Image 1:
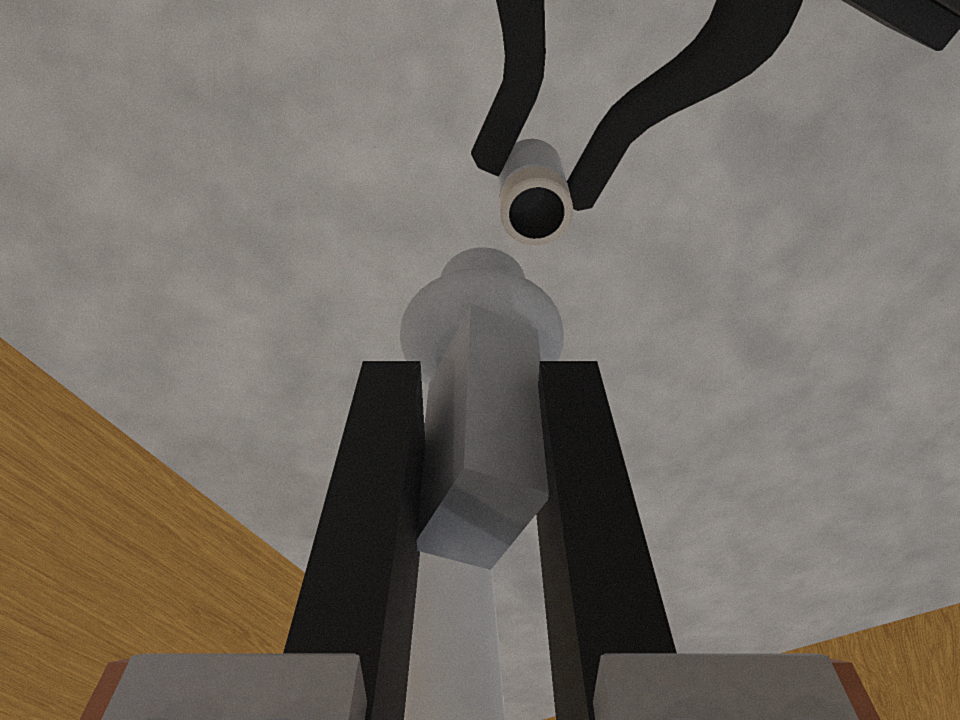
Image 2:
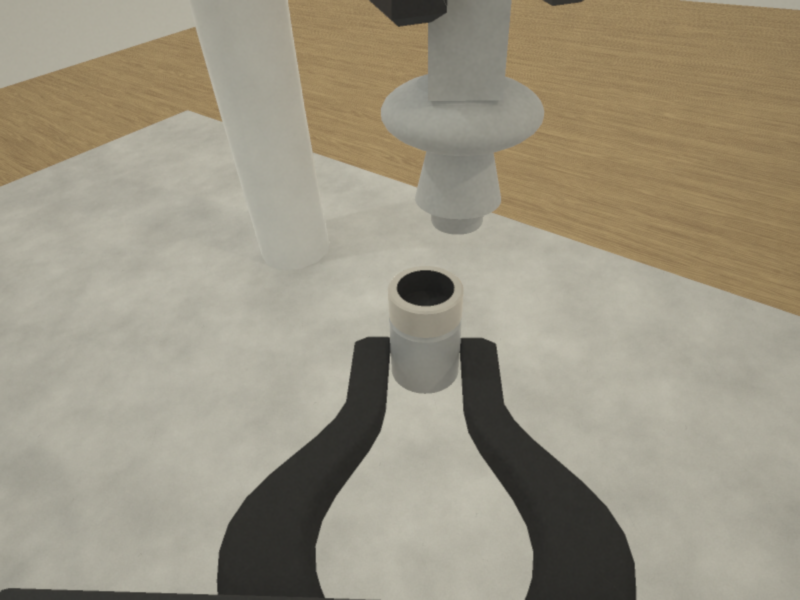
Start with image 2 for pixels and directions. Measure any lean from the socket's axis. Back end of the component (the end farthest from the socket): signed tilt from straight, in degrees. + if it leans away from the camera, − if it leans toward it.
2°
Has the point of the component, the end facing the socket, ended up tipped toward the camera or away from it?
Toward the camera
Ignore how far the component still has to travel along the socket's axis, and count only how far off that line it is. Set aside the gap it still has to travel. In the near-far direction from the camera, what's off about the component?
It's too far from the camera.
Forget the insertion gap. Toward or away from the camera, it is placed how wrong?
Too far away from the camera
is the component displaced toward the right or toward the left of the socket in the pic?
toward the right
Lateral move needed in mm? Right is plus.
-5.8 mm
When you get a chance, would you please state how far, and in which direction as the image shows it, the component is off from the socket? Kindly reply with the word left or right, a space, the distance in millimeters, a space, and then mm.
right 5.8 mm
